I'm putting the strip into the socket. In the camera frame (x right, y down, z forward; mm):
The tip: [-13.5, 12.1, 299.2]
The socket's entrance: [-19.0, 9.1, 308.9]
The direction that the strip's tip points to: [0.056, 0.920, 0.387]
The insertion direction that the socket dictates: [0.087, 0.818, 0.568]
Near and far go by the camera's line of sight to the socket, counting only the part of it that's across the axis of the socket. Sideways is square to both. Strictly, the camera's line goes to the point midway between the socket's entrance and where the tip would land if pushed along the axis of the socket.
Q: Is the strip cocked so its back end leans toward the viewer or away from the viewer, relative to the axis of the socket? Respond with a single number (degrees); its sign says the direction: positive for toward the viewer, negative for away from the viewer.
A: -12
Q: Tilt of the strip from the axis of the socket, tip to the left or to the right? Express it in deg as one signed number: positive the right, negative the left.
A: -3
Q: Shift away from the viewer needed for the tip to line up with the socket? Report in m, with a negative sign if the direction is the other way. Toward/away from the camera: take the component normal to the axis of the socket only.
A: 0.0104
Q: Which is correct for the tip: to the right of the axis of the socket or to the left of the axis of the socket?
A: right
